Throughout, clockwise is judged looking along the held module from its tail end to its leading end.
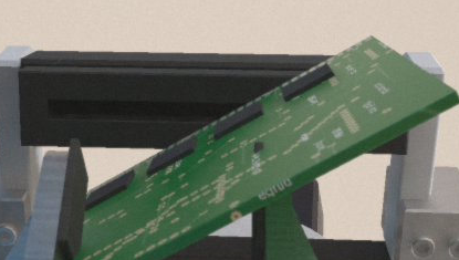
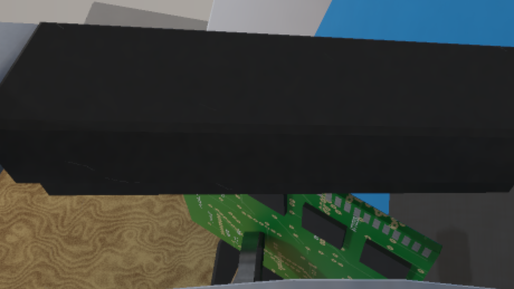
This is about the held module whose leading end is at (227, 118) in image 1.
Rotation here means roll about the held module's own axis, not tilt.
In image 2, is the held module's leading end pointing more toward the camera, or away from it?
toward
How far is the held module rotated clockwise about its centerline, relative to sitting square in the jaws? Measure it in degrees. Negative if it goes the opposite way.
-30
